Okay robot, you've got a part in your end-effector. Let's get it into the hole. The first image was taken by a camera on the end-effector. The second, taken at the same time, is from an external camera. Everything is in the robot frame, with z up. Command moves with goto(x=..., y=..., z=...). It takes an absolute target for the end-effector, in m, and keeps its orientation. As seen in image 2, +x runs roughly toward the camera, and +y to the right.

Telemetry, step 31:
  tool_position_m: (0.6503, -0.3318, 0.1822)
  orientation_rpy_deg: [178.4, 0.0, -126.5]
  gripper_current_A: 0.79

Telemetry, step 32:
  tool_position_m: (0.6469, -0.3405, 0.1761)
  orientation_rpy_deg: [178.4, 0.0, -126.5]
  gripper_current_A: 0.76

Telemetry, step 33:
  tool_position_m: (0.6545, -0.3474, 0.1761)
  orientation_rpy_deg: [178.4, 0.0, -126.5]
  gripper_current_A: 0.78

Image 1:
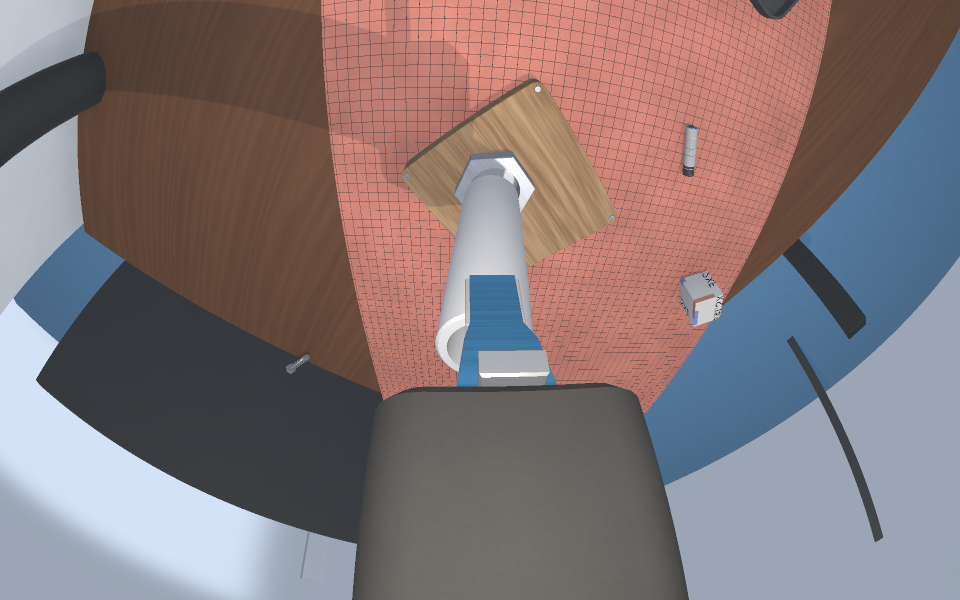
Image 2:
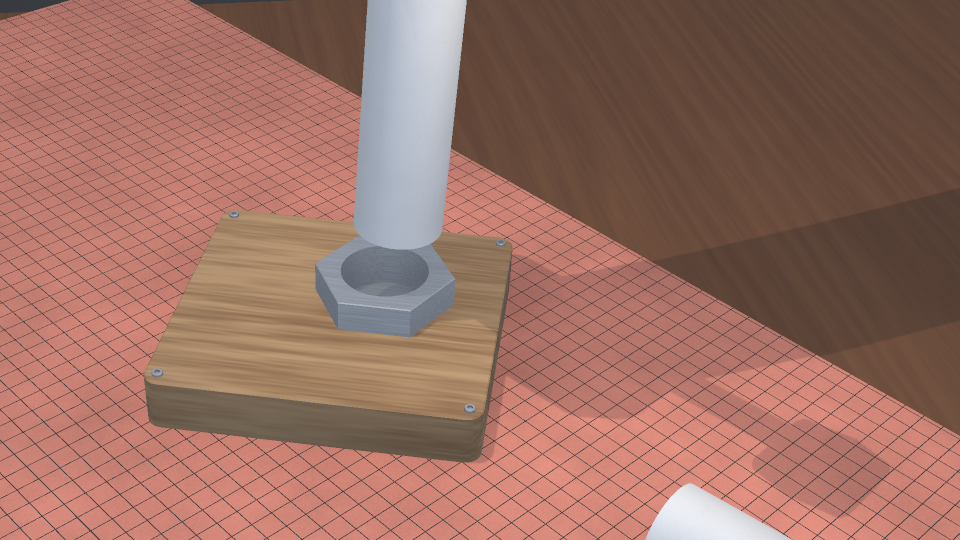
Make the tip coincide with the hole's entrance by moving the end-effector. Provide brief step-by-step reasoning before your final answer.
Now at (0.6545, -0.3474, 0.1761)
Move by (0.0003, -0.0051, -0.0231)
x: 0.6545 + 0.0003 = 0.6548
y: -0.3474 - 0.0051 = -0.3525
z: 0.1761 - 0.0231 = 0.1530
Answer: goto(x=0.6548, y=-0.3525, z=0.1530)

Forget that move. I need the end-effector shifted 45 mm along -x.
goto(x=0.6095, y=-0.3474, z=0.1761)
